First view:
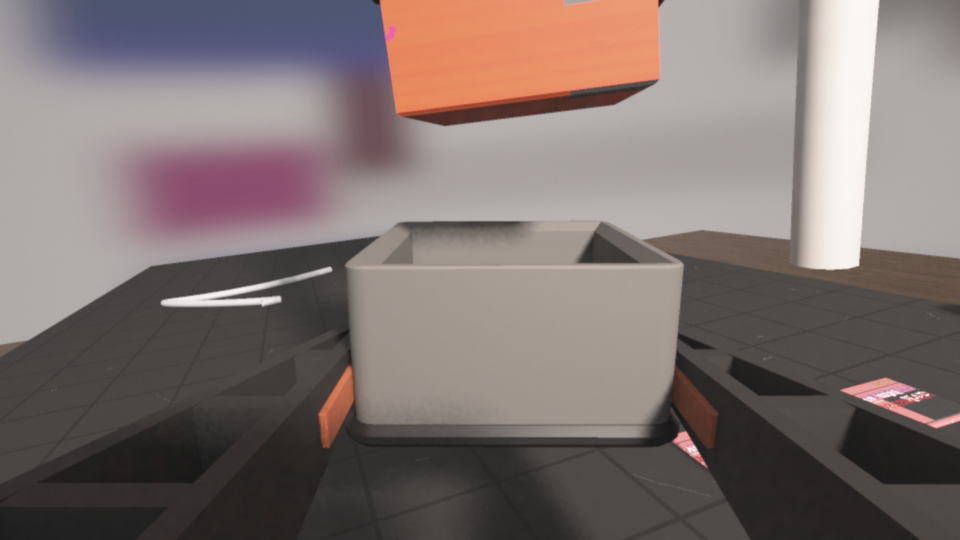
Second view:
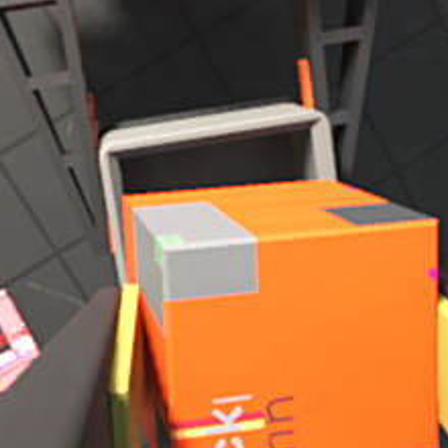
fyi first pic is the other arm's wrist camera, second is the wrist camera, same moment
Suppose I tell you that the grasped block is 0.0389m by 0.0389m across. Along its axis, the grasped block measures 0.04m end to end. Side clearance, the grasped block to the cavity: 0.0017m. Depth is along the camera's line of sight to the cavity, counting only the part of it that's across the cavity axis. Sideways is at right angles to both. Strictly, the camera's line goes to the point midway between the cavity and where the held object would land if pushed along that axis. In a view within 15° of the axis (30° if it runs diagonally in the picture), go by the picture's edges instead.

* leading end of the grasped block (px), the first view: (526, 110)
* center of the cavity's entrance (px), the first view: (507, 237)
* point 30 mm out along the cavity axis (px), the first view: (508, 69)
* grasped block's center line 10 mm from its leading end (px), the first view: (521, 52)
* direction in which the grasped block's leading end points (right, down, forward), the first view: [0.11, 0.97, 0.23]
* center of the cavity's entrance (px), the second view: (229, 240)
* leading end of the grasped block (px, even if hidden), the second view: (232, 290)
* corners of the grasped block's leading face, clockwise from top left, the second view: (126, 199), (325, 183), (330, 374), (138, 398)
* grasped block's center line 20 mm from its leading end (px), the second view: (264, 324)
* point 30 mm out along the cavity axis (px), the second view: (255, 280)
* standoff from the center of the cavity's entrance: 23.4 mm
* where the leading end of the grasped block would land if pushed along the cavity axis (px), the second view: (215, 257)
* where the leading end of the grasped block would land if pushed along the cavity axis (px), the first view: (524, 234)

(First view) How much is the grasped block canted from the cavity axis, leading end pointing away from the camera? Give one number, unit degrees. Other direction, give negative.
1

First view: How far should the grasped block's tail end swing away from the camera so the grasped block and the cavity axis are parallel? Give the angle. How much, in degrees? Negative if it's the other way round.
1

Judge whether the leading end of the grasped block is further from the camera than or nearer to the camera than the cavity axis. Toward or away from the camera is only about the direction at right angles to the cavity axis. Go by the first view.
further

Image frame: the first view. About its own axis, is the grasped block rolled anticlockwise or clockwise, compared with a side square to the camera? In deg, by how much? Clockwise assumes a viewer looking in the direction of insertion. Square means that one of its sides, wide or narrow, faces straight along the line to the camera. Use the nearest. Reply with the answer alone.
1° clockwise

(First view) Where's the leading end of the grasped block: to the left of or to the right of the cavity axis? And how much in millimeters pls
3.4 mm right

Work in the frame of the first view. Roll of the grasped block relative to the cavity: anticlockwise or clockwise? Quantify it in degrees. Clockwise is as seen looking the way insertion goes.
6° clockwise

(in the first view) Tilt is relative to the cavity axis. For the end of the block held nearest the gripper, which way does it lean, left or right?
left

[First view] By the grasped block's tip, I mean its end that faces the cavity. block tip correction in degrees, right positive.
-6

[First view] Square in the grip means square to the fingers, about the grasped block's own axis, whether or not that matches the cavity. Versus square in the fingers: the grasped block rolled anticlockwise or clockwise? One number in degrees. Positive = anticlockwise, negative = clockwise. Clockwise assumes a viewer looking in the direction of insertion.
0

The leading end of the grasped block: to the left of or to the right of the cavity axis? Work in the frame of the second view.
left

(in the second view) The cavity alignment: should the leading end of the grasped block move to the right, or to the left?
right
